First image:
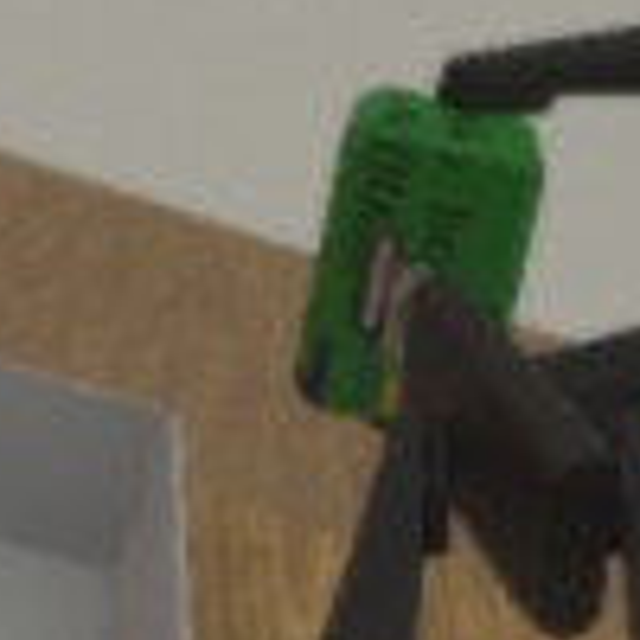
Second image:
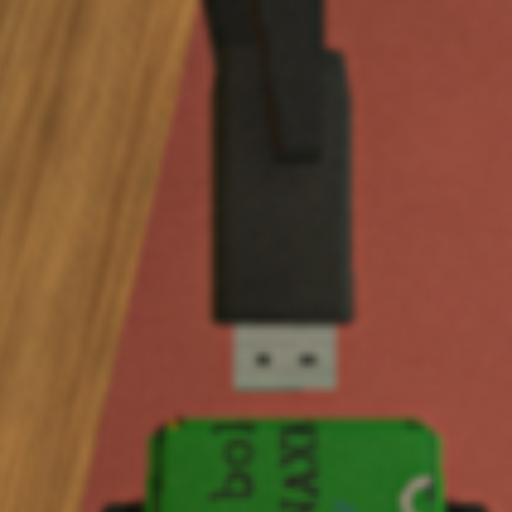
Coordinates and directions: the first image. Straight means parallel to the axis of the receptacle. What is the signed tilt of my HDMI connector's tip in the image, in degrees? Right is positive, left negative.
-22°

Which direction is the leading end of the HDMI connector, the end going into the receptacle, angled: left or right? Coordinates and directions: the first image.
left

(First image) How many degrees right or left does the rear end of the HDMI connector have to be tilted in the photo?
22° left.

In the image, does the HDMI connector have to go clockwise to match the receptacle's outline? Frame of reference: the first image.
Yes.

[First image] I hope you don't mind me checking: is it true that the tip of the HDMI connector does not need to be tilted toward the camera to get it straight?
Yes

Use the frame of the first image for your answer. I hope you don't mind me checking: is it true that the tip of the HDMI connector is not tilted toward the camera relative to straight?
No

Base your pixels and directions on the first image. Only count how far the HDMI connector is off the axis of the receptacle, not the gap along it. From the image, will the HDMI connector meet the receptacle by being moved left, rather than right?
Yes

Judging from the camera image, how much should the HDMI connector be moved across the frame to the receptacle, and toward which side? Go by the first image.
4 mm toward the left
